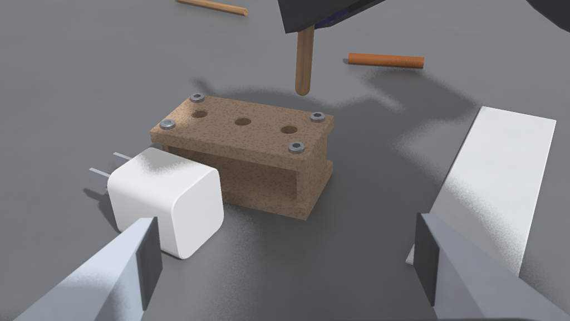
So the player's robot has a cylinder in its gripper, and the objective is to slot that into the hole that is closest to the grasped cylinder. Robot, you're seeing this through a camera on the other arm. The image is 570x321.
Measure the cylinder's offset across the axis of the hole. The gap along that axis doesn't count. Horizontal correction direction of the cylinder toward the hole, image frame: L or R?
L

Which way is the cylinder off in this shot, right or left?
It's off to the right.

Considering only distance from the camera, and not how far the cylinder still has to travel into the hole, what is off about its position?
It is too close to the camera

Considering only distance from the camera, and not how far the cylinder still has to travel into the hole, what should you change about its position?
Move it farther from the camera

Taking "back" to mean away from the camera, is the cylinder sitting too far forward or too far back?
too far forward

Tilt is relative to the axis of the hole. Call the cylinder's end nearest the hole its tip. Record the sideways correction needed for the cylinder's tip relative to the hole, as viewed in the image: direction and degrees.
Right, 4°

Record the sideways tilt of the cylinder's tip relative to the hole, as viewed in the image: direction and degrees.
Left, 4°
